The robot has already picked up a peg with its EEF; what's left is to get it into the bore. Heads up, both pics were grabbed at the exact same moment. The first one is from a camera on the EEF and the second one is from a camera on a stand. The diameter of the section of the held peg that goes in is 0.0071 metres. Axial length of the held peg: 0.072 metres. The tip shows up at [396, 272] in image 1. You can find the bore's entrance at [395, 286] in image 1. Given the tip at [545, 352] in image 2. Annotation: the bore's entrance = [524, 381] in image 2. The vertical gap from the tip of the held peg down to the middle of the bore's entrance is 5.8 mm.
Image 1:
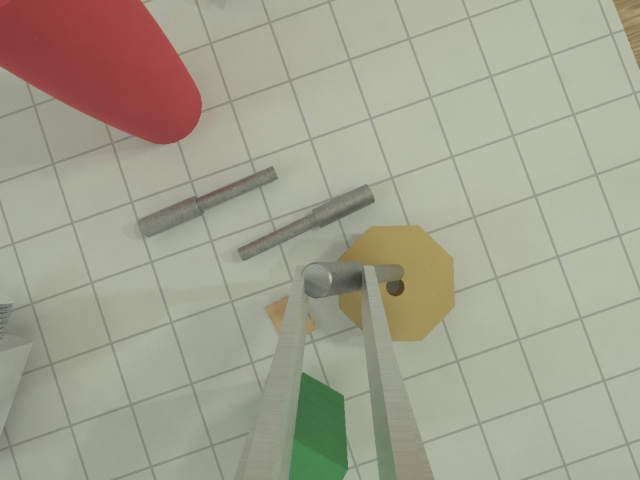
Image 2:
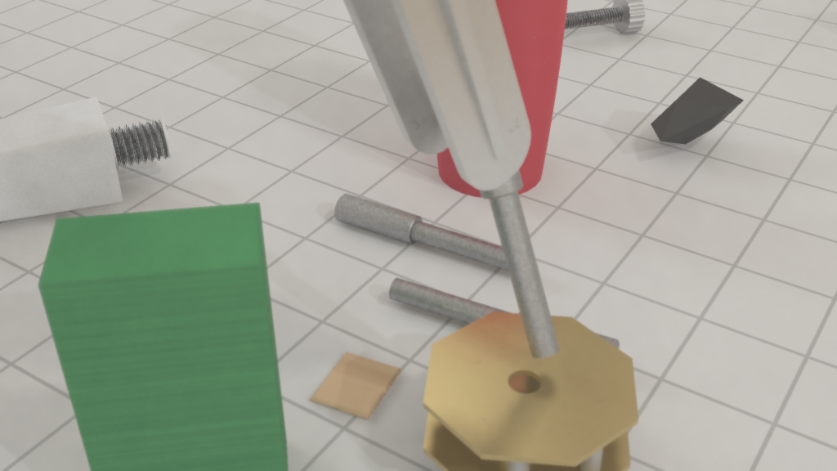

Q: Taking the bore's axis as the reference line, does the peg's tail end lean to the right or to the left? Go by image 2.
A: left
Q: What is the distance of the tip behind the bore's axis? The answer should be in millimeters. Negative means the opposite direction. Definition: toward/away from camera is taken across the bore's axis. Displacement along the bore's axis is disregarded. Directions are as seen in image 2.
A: 5.1
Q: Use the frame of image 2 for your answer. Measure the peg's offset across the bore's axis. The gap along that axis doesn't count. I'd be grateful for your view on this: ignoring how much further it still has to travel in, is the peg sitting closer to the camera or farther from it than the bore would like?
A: farther
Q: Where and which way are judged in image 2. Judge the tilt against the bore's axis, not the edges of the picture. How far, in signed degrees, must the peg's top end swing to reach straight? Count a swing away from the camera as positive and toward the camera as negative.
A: -18.9°
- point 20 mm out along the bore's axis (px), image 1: [402, 290]
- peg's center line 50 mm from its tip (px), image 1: [347, 277]
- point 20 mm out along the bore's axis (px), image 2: [529, 319]
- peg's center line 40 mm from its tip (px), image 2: [504, 198]
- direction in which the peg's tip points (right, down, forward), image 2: [0.27, 0.94, 0.22]
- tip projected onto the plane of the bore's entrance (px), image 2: [543, 369]
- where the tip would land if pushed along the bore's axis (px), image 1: [394, 271]
